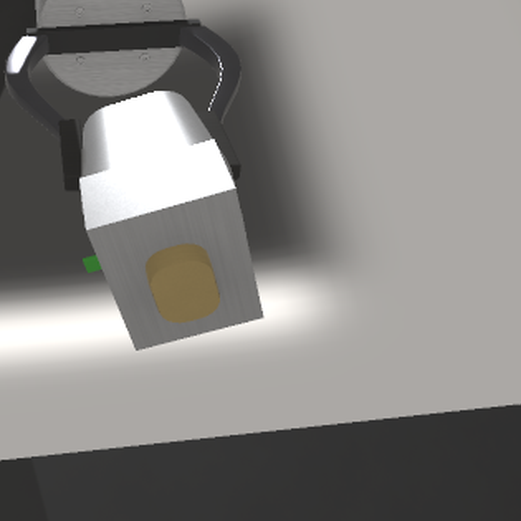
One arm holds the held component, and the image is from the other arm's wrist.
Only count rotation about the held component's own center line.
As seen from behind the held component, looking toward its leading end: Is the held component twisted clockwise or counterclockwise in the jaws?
clockwise
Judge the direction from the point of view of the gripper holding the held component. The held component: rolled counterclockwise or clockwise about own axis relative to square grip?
clockwise
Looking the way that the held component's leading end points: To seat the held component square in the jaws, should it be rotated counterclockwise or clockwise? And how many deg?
counterclockwise, 16°
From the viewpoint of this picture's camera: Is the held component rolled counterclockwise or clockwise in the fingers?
counterclockwise
